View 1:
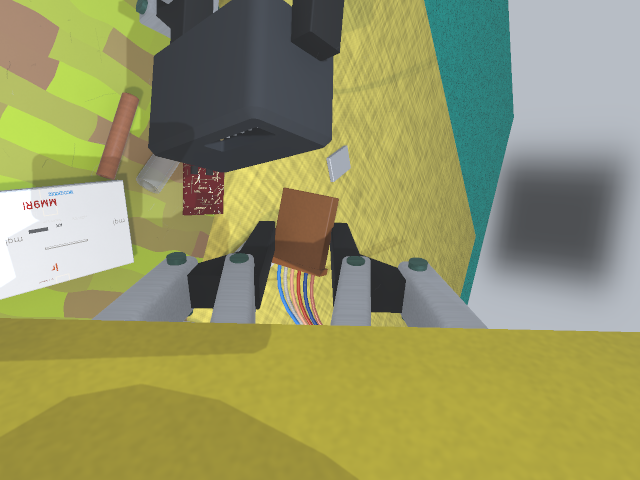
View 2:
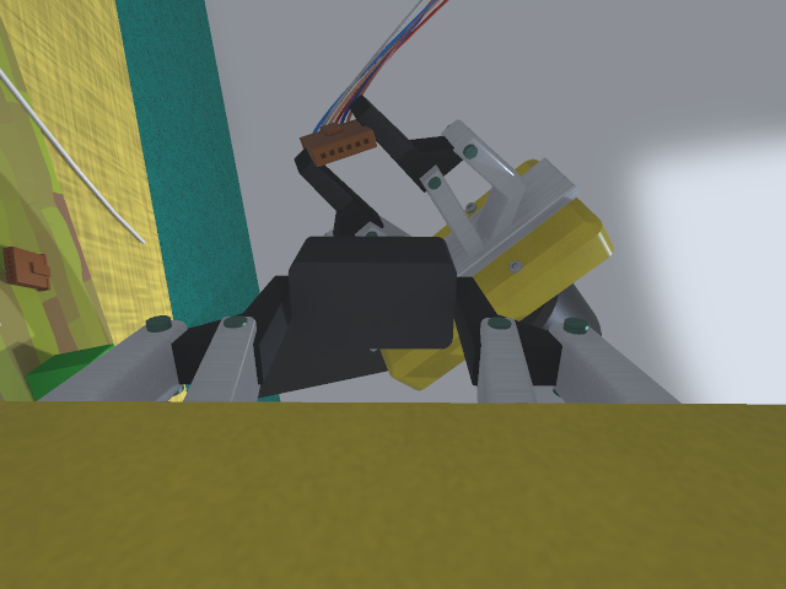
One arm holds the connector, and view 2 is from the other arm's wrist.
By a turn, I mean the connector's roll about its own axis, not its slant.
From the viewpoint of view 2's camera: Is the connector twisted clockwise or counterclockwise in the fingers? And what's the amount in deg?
clockwise, 26°

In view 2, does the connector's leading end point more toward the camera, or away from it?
toward
